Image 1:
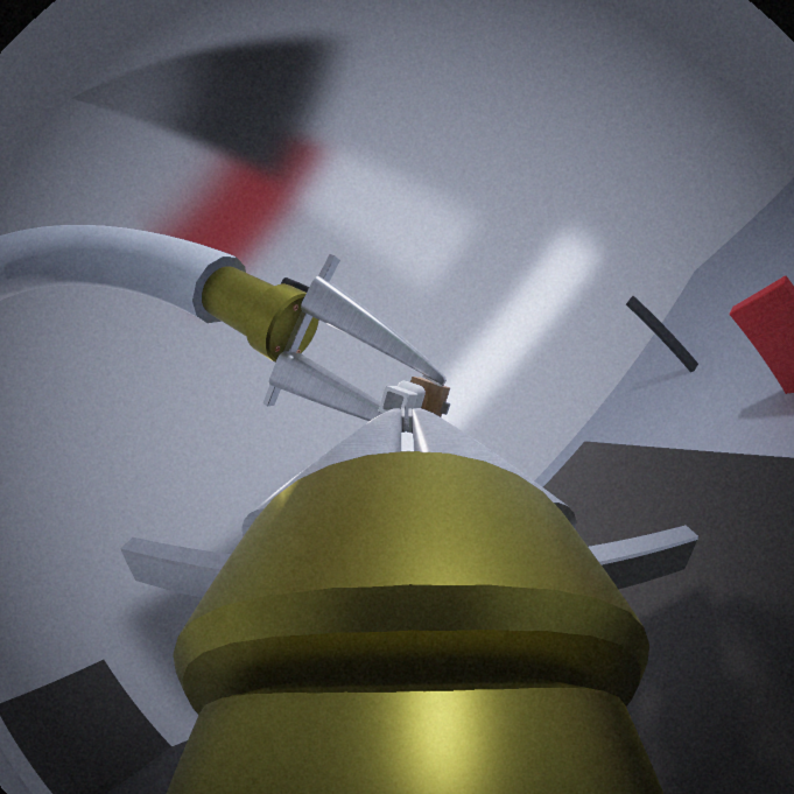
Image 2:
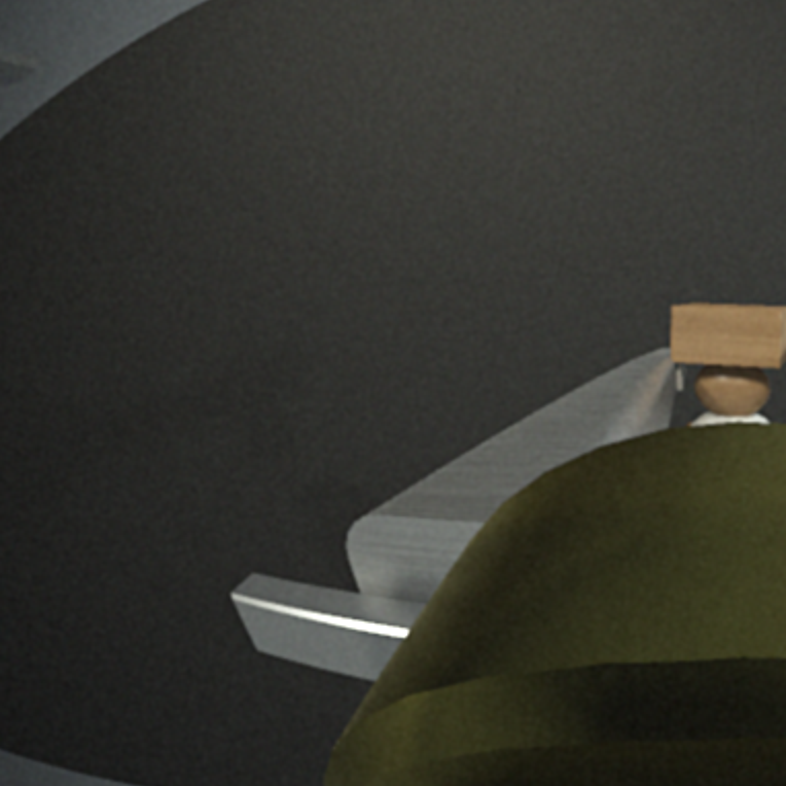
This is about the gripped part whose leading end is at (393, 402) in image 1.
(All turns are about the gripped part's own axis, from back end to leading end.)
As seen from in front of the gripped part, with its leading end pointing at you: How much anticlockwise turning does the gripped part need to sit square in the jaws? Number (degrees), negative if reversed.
-10.5

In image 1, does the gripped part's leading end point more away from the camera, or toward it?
Toward

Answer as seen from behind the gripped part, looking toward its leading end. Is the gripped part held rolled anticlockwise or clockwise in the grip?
Clockwise

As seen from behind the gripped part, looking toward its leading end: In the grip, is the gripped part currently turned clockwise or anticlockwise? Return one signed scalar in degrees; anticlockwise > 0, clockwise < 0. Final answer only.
-10.5
